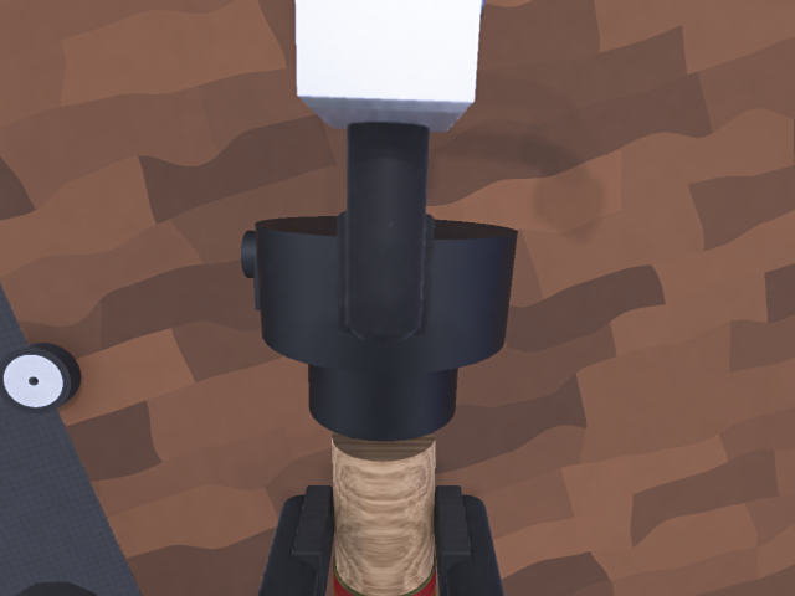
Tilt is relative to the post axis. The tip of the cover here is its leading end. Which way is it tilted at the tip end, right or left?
left
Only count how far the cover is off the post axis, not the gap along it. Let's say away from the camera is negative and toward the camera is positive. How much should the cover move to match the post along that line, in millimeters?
+2 mm
